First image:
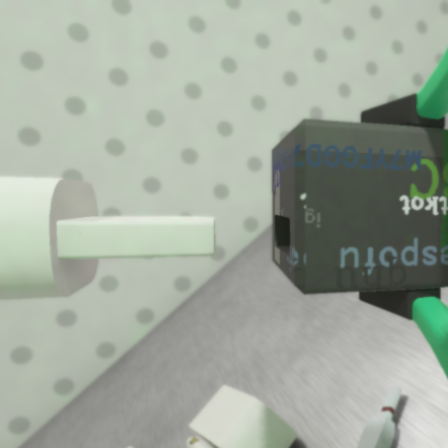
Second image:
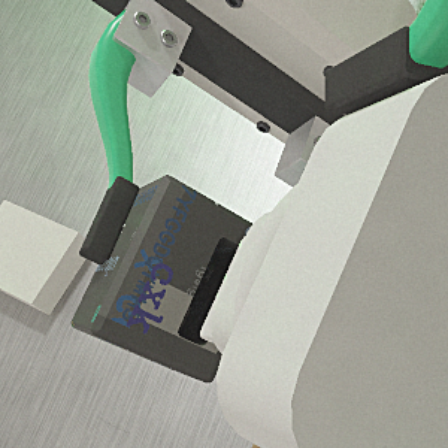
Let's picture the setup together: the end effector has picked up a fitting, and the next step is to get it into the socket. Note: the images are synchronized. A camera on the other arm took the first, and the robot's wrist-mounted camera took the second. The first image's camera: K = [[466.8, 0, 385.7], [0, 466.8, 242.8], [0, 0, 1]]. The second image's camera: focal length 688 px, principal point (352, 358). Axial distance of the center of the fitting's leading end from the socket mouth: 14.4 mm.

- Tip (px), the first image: (214, 234)
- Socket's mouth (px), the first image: (281, 233)
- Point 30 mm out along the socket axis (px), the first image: (135, 234)
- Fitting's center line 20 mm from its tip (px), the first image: (110, 235)
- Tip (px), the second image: (233, 291)
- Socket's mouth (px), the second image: (212, 291)
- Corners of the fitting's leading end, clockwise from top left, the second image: (242, 237), (265, 250), (223, 345), (199, 334)
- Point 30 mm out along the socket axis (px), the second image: (257, 293)
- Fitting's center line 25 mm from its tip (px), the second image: (275, 292)
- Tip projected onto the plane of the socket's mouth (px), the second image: (213, 291)
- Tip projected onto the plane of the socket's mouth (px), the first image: (281, 233)

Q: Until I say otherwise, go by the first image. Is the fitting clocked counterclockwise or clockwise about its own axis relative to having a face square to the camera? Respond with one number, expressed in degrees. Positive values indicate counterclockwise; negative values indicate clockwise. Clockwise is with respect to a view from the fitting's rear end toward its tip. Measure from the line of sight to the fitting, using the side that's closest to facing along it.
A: -4

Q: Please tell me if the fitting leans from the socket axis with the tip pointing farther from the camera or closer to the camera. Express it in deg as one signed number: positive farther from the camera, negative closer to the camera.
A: 0

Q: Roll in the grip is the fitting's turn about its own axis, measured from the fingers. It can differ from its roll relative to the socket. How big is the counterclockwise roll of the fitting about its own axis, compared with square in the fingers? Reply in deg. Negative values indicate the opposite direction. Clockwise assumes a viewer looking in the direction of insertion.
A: -26
